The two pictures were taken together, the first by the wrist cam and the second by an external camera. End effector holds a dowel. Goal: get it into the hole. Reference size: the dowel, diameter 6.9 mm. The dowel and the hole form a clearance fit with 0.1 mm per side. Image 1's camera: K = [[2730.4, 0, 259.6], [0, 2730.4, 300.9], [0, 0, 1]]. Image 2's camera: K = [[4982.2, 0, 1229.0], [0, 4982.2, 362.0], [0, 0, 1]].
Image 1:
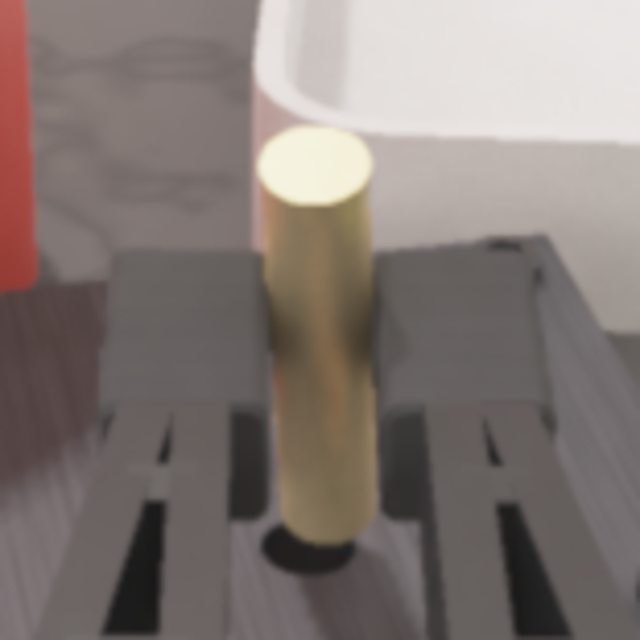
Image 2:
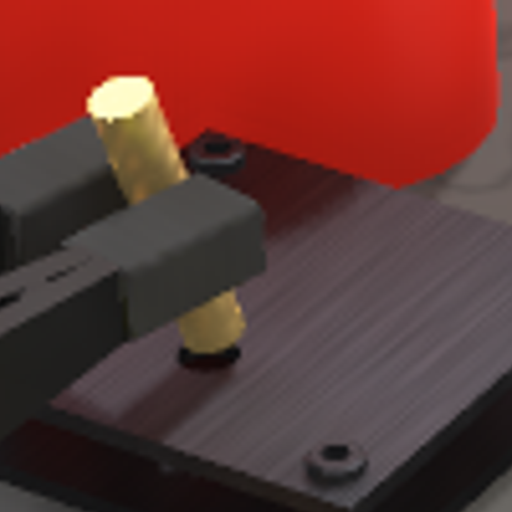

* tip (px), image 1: (328, 505)
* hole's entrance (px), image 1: (308, 546)
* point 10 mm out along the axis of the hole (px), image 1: (310, 434)
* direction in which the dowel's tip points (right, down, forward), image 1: [0.04, 0.68, 0.73]
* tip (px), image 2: (214, 331)
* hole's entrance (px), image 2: (208, 354)
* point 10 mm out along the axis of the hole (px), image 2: (202, 279)
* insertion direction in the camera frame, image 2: [-0.04, 0.83, 0.55]
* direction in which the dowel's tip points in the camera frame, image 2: [0.15, 0.72, 0.68]
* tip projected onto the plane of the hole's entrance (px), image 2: (216, 359)
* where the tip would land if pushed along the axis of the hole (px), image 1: (327, 547)
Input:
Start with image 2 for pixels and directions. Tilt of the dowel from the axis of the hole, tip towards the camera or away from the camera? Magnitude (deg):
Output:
away, 7.4°
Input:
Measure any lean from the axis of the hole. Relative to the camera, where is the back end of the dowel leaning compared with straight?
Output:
Toward the camera
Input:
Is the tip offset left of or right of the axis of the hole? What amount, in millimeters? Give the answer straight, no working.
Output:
right, 0.9 mm
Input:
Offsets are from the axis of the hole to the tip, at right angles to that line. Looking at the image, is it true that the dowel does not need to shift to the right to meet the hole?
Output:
Yes
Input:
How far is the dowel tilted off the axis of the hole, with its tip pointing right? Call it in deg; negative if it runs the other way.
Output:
13.0
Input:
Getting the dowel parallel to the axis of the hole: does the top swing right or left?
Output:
right
